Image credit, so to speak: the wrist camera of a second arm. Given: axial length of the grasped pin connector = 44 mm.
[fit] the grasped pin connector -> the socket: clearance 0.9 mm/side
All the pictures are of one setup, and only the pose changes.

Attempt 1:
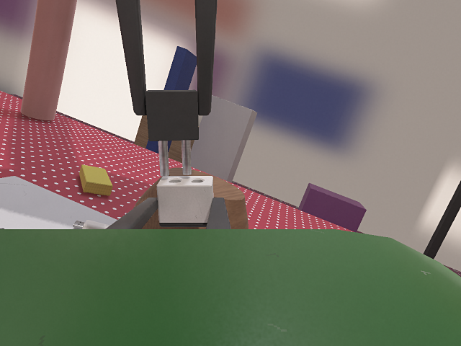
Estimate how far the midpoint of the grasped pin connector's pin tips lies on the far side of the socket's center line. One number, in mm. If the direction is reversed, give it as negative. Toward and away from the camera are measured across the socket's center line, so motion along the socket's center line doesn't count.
4

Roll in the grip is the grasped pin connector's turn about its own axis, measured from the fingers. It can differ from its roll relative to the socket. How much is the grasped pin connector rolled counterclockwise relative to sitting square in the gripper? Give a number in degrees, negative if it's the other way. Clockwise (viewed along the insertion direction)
10

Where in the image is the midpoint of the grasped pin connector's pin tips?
[176, 174]

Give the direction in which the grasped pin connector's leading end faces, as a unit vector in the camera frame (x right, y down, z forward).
[0.00, 0.96, 0.29]

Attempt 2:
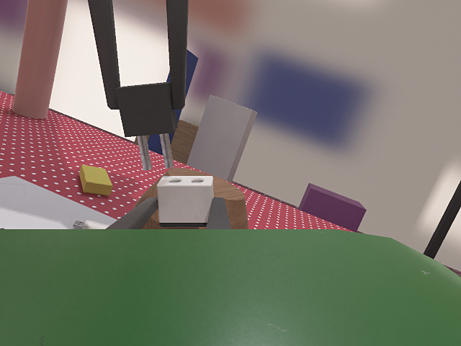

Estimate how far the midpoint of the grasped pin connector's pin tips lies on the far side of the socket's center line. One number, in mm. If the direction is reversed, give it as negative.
8

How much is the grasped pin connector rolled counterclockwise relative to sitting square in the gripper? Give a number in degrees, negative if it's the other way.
0

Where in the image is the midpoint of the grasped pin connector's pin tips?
[158, 168]

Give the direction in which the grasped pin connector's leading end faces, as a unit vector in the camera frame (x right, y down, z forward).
[0.09, 0.94, 0.33]

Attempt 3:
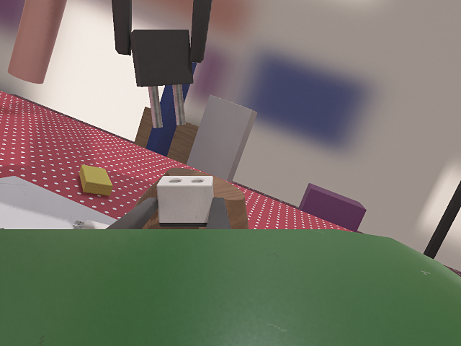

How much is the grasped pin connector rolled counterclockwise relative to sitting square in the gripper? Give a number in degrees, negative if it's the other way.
25

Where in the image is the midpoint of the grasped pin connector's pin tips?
[169, 125]

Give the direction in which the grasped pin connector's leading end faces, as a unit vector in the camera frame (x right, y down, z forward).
[0.06, 0.96, 0.29]

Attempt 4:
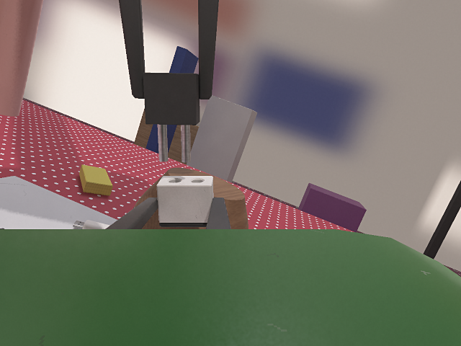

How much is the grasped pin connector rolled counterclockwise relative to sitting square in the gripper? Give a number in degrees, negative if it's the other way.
-8

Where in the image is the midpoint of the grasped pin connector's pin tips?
[174, 161]

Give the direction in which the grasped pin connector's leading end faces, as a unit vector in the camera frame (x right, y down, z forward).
[-0.02, 0.96, 0.27]

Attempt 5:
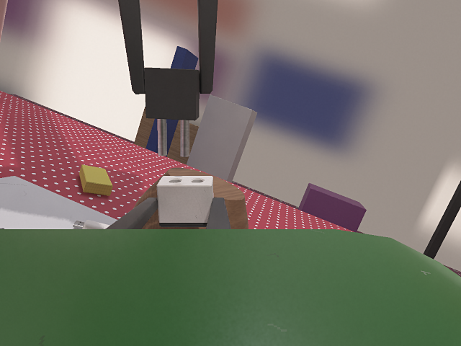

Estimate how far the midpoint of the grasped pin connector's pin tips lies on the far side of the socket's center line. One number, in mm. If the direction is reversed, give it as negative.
5

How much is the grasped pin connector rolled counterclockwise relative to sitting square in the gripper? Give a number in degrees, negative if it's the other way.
-14

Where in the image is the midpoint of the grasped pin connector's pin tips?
[173, 155]

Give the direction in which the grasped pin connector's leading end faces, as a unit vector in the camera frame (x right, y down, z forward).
[-0.04, 0.96, 0.28]

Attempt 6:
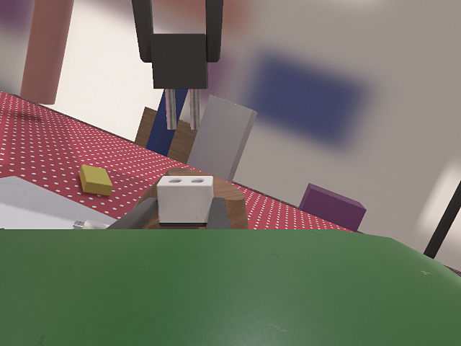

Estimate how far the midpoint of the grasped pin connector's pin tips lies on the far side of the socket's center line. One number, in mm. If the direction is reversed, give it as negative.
0

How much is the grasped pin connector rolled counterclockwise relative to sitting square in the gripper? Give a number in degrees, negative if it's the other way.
0

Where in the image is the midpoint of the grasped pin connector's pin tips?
[183, 128]

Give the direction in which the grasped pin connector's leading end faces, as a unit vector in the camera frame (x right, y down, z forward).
[0.00, 0.96, 0.29]

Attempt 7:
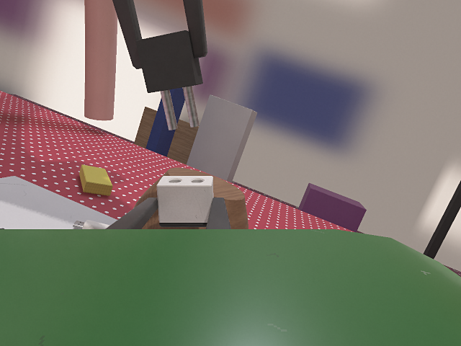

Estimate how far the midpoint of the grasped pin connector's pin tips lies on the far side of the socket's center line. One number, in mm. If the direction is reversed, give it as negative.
2

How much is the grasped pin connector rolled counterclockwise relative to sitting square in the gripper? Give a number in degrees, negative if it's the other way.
0

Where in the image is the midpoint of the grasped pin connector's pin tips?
[184, 127]

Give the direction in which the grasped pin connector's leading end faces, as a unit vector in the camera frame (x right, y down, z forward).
[0.16, 0.94, 0.29]

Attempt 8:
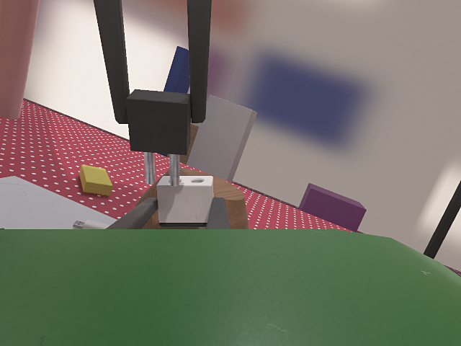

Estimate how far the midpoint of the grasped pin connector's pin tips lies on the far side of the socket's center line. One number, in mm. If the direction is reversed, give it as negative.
-10

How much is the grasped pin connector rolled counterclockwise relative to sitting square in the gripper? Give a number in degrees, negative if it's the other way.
-5

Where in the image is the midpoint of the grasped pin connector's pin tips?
[162, 182]

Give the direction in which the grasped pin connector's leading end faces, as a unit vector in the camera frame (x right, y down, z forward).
[-0.08, 0.86, 0.51]
